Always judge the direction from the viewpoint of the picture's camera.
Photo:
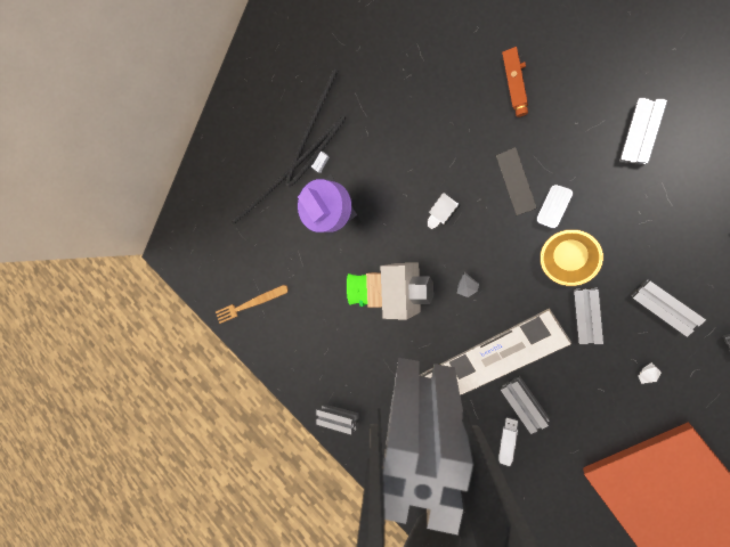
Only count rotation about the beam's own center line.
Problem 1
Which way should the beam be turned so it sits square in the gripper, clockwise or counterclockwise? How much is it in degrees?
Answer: 7° counterclockwise
